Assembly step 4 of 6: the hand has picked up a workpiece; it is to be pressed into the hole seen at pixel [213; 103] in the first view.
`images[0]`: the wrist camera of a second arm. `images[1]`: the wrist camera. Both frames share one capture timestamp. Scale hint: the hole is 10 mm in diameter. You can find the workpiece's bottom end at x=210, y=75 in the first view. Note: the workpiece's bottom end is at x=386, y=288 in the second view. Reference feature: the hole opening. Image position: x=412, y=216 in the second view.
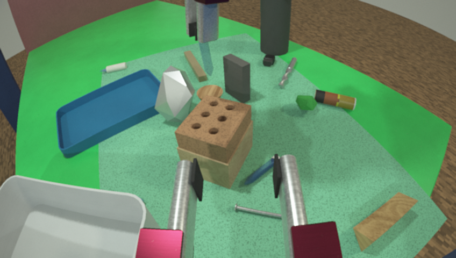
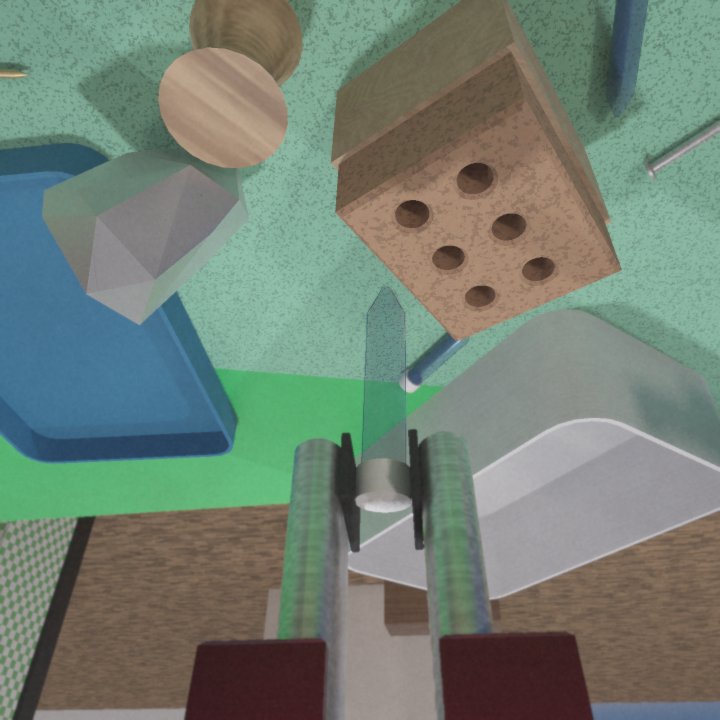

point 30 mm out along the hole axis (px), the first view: x=211, y=81
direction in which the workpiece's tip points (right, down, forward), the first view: [0.14, 0.70, 0.70]
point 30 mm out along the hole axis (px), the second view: x=416, y=290
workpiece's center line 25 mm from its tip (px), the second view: x=385, y=372
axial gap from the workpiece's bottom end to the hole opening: 3.2 cm
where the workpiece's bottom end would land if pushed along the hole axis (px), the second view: x=385, y=209
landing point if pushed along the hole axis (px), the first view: x=212, y=99

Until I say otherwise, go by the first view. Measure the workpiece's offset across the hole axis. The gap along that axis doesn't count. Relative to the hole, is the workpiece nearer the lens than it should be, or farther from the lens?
Farther

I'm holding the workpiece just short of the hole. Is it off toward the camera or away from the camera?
It's off away from the camera.

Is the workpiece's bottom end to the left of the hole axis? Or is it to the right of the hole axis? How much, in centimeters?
0.1 cm left

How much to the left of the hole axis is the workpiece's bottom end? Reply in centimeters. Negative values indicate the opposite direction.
0.1

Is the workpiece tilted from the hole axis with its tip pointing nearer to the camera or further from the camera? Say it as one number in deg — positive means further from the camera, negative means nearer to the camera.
1

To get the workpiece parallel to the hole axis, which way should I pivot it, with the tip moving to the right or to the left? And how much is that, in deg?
5° left
